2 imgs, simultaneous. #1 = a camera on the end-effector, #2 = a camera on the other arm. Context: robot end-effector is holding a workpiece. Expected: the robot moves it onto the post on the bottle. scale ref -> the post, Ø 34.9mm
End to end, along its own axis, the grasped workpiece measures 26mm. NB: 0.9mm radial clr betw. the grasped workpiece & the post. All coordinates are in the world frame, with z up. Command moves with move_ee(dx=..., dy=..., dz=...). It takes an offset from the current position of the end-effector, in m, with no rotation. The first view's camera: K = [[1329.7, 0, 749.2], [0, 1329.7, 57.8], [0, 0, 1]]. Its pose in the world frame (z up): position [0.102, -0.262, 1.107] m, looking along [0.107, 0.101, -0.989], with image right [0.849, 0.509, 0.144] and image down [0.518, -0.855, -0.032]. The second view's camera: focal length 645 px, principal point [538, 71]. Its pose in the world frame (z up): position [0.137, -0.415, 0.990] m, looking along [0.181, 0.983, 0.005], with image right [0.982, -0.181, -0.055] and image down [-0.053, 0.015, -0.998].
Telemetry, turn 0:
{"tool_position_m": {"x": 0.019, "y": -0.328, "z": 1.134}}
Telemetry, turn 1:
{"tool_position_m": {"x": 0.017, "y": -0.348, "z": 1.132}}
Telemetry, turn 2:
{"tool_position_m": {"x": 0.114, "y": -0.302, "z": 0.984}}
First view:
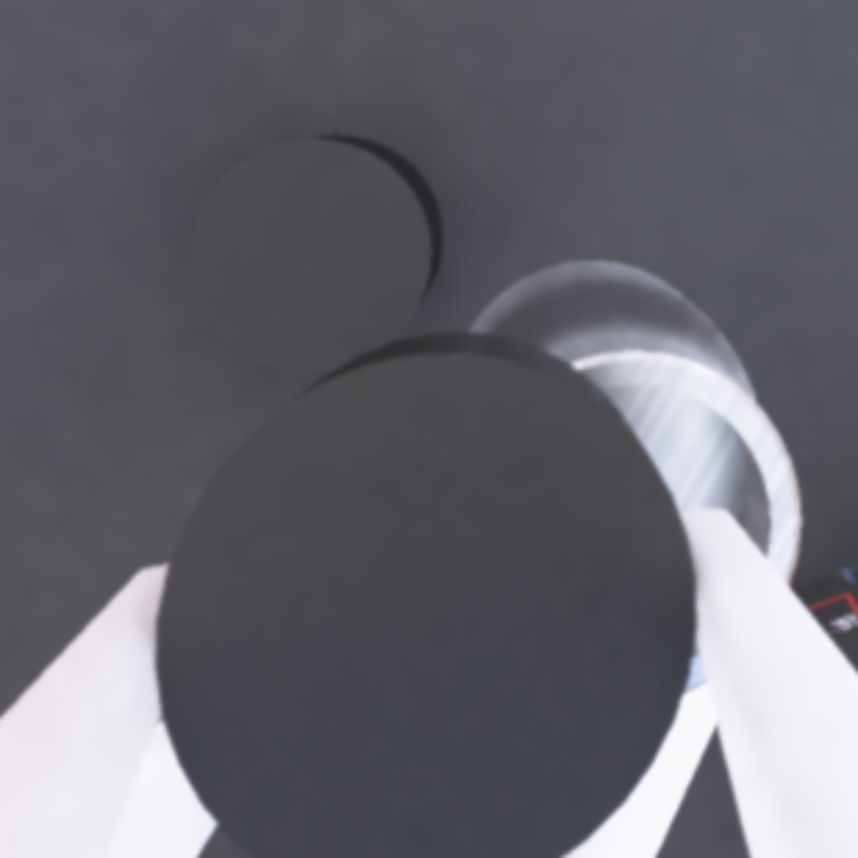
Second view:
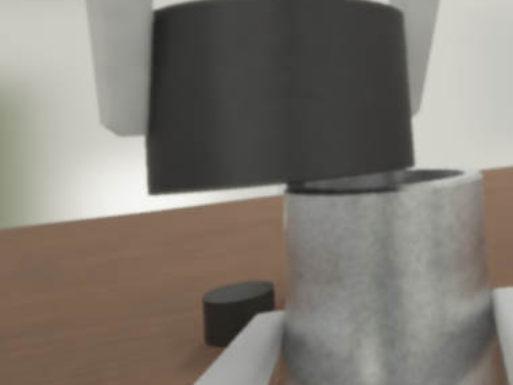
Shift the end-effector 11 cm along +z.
move_ee(dx=0.000, dy=0.000, dz=0.110)
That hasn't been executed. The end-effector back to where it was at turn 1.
move_ee(dx=-0.097, dy=-0.046, dz=0.148)
